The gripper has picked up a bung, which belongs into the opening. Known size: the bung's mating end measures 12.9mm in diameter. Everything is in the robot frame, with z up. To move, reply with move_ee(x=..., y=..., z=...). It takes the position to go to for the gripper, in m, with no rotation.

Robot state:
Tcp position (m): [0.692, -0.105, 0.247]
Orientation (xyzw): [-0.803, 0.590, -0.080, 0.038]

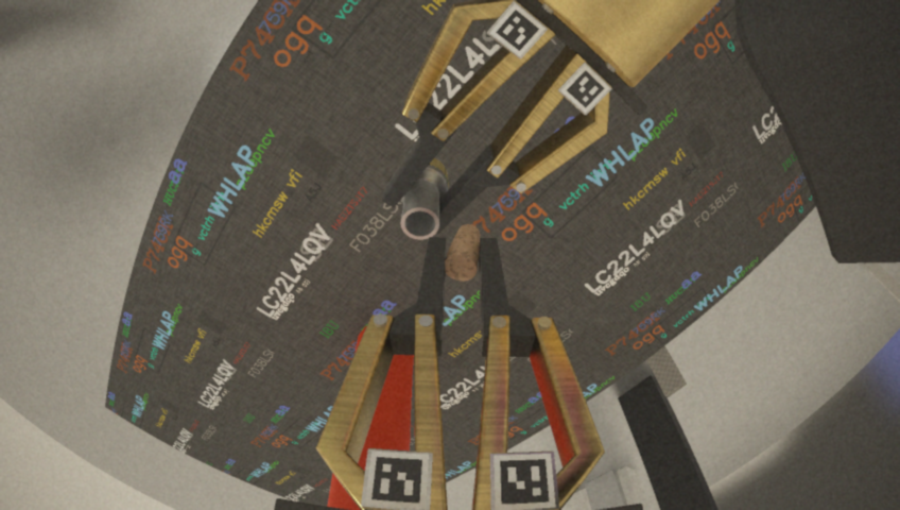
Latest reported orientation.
[-0.803, 0.590, -0.080, 0.038]
